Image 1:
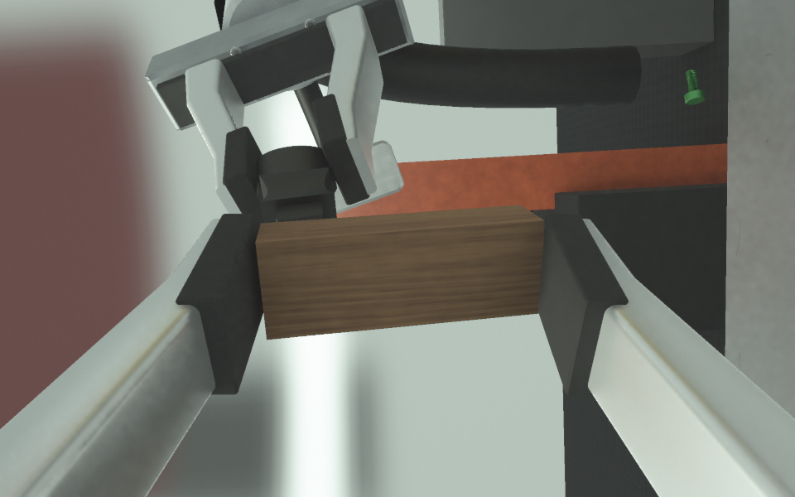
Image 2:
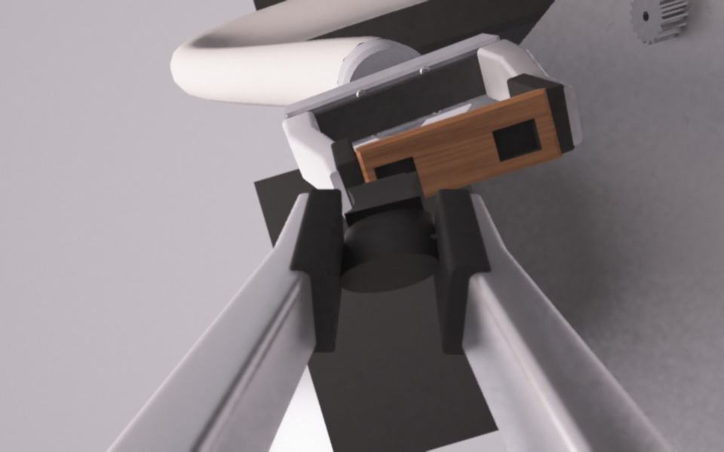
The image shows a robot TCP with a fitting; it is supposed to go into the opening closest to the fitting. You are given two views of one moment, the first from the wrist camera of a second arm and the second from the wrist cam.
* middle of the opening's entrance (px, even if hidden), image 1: (310, 256)
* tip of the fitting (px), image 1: (301, 230)
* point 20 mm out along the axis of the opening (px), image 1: (310, 232)
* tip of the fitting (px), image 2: (388, 191)
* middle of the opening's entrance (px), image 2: (397, 177)
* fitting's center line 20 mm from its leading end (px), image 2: (388, 228)
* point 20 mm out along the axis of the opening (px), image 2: (394, 185)
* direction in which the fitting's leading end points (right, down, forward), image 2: [0.04, -0.53, 0.85]
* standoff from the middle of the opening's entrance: 19 mm
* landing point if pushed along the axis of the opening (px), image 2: (391, 182)
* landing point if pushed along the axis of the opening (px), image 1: (301, 253)
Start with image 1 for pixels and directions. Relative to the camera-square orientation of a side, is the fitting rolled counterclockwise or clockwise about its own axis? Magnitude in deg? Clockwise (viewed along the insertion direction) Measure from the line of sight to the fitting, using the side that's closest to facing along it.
clockwise, 2°
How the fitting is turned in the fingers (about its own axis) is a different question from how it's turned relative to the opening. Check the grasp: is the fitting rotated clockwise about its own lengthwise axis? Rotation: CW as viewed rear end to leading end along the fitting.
no
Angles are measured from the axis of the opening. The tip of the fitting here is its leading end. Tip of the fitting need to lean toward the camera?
Yes
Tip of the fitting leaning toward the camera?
No
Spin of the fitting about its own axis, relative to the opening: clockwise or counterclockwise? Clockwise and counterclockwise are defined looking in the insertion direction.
clockwise
